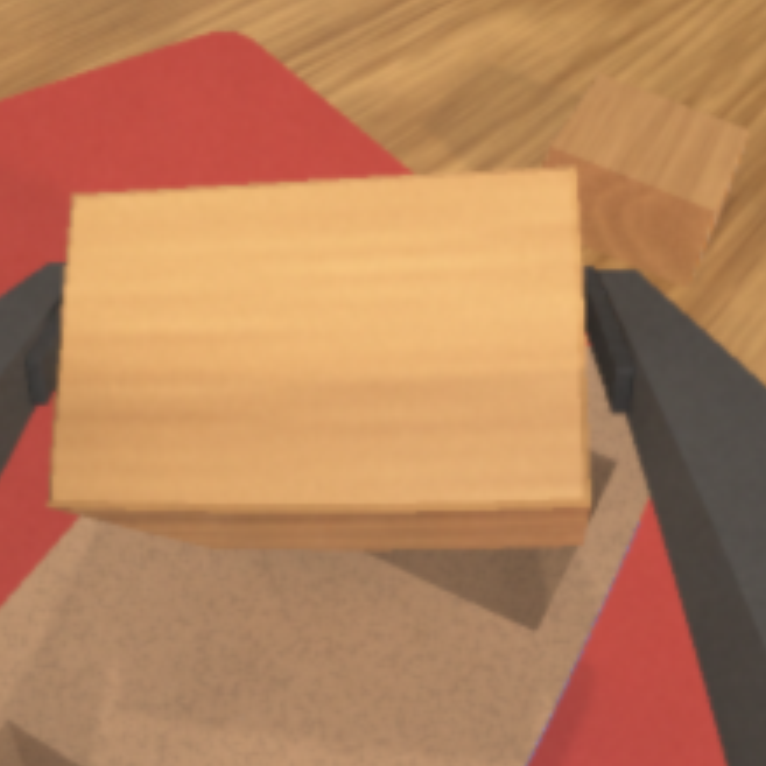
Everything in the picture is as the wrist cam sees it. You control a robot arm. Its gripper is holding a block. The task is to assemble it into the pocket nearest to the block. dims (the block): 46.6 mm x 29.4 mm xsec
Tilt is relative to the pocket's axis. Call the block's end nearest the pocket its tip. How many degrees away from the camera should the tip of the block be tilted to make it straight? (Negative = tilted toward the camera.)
-33°
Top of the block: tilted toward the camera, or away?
Toward
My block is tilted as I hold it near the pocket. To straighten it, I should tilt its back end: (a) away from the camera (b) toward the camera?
a
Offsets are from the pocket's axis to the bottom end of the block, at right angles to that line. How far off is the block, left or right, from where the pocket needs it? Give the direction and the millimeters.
3.7 mm left
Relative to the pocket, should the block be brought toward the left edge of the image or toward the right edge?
It should be brought toward the right edge.
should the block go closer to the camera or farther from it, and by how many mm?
farther from the camera, 5.4 mm
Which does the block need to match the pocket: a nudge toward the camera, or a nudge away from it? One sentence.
It needs a nudge away from the camera.
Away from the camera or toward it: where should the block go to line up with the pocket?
Away from it
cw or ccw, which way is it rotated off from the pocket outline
ccw
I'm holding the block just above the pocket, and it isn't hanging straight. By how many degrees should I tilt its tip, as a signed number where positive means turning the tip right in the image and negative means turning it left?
-9°
